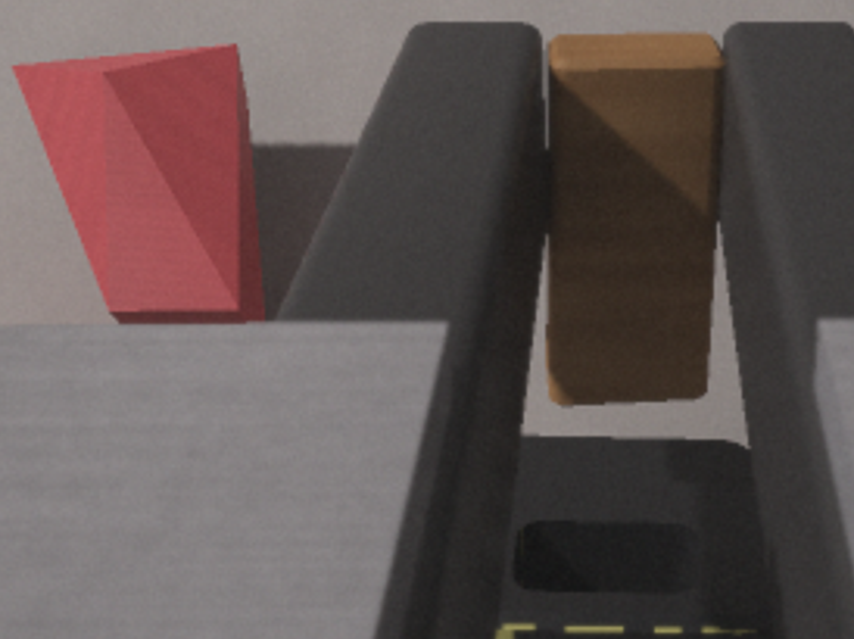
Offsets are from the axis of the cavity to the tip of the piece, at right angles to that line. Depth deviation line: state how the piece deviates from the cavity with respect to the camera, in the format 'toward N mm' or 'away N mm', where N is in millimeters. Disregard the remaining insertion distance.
away 10.4 mm

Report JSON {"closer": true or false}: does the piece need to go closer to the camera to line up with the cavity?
{"closer": true}

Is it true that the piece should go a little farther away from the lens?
No

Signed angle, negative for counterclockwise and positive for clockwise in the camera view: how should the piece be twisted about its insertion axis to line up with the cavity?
7°

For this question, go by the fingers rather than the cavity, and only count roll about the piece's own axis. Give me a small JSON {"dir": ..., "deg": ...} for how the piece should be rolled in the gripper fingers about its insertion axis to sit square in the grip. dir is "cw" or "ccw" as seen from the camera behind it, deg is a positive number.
{"dir": "cw", "deg": 7}

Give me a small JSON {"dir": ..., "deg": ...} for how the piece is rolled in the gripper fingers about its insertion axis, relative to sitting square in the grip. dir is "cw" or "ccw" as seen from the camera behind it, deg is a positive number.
{"dir": "ccw", "deg": 7}

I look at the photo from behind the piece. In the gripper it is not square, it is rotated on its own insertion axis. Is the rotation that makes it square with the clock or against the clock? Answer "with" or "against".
with

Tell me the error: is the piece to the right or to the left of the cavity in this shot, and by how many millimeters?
To the right, 1.2 millimeters
